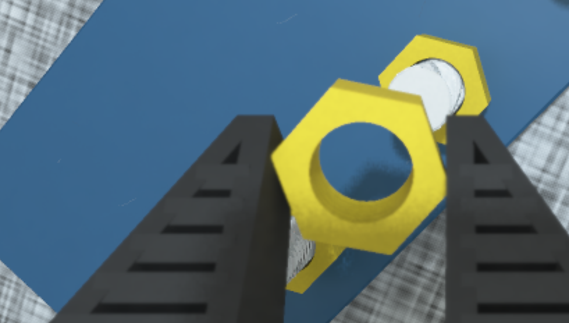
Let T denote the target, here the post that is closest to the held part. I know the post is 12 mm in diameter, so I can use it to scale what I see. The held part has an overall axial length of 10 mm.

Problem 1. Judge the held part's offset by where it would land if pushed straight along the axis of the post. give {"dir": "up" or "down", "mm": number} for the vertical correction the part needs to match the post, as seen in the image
{"dir": "up", "mm": 4.1}
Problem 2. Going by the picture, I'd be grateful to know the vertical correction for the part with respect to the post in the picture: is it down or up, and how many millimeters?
Up, 4.1 mm
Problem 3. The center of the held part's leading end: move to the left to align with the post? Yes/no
No
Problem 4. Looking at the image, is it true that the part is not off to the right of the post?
Yes
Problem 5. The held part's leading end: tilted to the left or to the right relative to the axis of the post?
Left
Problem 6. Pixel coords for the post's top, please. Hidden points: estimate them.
(418, 101)
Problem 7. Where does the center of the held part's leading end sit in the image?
(366, 156)
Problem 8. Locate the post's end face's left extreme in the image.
(385, 100)
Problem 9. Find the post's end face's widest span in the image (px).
67
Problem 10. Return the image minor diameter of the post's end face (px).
65
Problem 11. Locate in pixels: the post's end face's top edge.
(417, 67)
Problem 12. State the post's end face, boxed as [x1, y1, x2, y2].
[385, 68, 451, 134]
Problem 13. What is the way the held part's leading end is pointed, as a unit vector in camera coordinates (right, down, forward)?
[-0.05, -0.20, 0.98]
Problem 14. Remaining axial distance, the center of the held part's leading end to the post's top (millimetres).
Can't tell exactly from nearly end-on: about 25 to 39 mm. A side view would help.
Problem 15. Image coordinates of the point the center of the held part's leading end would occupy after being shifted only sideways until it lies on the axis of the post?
(383, 126)
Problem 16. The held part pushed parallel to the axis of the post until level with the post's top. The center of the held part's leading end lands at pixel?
(404, 124)
